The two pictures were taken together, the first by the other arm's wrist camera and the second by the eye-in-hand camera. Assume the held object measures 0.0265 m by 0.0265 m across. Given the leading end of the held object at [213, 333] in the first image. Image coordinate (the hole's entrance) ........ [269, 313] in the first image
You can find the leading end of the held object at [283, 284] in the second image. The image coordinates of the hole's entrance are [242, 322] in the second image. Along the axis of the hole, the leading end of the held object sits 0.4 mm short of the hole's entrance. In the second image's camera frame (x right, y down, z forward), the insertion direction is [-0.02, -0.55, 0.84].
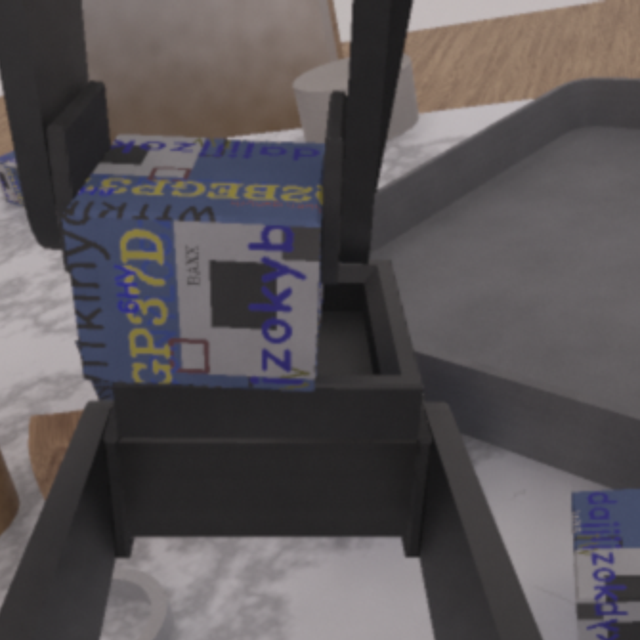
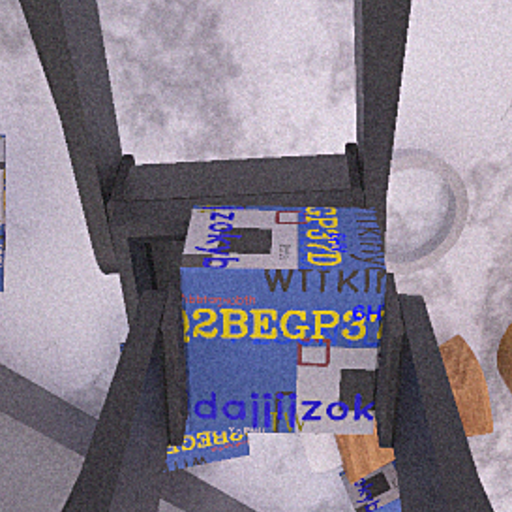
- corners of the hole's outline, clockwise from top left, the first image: [173, 268], [364, 270], [383, 366], [153, 365]
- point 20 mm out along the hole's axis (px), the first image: [269, 163]
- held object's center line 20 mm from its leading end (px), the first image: [208, 177]
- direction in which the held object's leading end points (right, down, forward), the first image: [-0.03, 0.81, 0.59]
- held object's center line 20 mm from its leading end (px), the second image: [282, 355]
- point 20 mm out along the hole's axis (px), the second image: [236, 396]
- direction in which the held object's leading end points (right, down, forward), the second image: [-0.02, -0.55, 0.84]
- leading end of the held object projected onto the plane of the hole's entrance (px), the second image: [283, 283]
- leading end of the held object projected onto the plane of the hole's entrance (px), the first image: [213, 336]
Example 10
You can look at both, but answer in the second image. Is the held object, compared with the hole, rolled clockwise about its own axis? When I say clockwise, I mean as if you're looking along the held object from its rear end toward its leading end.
yes
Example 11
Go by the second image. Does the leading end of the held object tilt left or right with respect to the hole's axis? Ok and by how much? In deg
0 degrees
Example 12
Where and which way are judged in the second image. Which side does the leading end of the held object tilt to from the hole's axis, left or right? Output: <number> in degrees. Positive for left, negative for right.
0
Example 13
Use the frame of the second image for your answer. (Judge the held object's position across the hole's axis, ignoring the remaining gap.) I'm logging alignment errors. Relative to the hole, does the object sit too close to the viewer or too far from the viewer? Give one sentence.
It sits too close to the viewer.
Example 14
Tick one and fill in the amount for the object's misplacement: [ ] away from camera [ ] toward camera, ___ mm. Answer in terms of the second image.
Toward camera, 7 mm
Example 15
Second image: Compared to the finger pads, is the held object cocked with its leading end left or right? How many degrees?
0 degrees
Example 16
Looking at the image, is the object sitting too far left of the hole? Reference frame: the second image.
No
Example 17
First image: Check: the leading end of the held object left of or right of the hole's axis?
left
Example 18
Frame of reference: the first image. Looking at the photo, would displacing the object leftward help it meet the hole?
No
